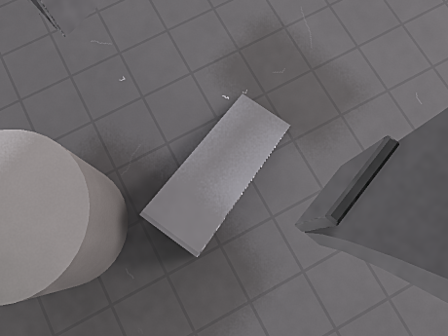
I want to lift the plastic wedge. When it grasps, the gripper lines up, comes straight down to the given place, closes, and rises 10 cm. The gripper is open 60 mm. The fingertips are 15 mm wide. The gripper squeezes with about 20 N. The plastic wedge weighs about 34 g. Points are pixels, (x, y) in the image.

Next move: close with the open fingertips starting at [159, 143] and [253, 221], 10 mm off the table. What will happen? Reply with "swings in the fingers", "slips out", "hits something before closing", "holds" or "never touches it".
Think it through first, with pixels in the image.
Way in: clear.
The fingers overlap it by 11 mm from their tips.
Width at the pads: 30 mm
Once gripped, the pads press on it head-on.
Weight: about 34 g
Center of mass: [208, 186], 1 mm horizontally from the middle of where it's gripped
The pads can hold that.
Answer: holds
